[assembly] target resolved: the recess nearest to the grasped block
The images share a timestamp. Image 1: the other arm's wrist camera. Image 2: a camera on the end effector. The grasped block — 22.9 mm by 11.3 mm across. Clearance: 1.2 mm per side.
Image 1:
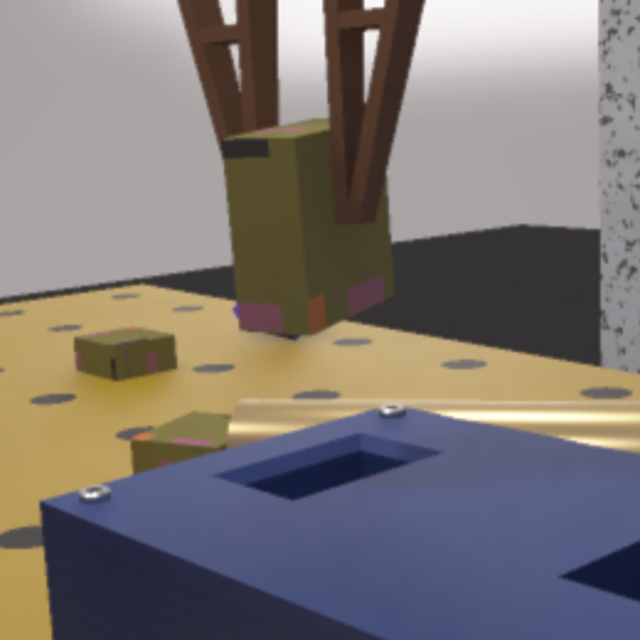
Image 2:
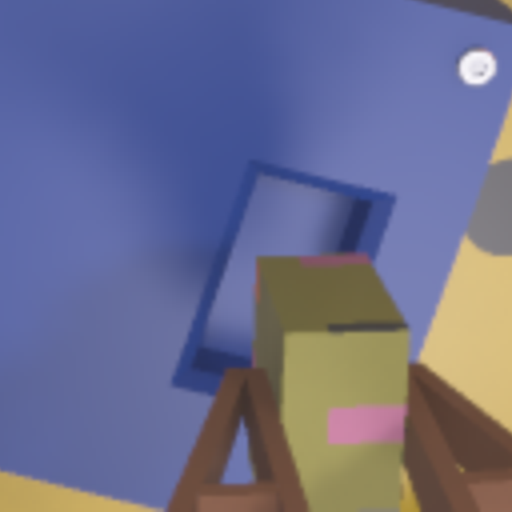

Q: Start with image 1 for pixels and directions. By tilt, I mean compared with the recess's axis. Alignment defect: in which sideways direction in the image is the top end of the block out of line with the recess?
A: Left
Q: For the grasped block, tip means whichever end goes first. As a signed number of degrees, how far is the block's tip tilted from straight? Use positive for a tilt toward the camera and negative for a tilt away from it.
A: -4°
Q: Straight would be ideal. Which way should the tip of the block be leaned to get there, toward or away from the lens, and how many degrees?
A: Toward the lens, 4°
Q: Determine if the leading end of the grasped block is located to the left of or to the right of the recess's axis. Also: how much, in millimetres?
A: 0.3 mm left
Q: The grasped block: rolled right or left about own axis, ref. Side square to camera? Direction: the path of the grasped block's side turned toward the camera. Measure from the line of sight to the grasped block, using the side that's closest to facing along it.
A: left
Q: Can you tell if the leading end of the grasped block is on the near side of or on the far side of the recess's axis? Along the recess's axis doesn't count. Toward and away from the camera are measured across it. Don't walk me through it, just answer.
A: near side
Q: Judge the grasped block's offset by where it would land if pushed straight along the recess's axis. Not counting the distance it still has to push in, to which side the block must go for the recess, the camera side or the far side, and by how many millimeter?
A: To the far side, 1.2 mm.
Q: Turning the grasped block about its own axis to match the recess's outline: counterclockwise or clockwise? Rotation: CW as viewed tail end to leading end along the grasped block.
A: clockwise
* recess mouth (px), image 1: (329, 463)
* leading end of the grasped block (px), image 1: (319, 313)
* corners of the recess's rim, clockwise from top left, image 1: (230, 475), (359, 437), (425, 453), (294, 494)
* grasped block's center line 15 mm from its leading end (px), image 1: (311, 206)
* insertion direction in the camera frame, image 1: [0.06, 0.98, 0.19]
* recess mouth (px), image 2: (283, 292)
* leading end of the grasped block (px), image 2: (307, 358)
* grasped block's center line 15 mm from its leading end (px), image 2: (326, 407)
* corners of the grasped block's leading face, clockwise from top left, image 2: (255, 255), (366, 253), (356, 455), (248, 459)
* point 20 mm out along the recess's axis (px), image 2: (307, 360)
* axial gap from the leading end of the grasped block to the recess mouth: 22.1 mm
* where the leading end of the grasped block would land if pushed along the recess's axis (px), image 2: (280, 284)
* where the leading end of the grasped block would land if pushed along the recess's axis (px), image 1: (327, 466)
